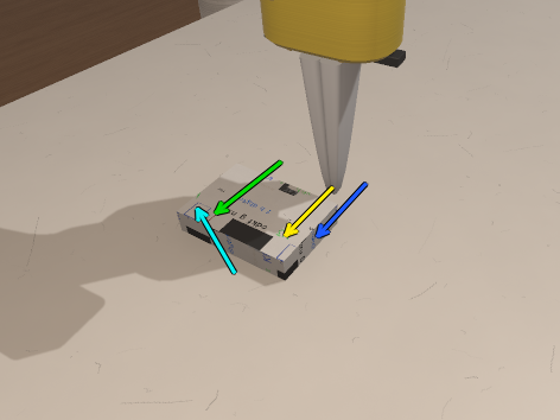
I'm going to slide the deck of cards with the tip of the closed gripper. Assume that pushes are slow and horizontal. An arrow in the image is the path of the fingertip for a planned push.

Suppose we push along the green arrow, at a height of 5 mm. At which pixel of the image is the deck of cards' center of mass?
[259, 217]

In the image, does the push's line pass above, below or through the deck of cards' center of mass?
Above it

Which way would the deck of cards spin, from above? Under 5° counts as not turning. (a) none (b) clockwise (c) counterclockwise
c
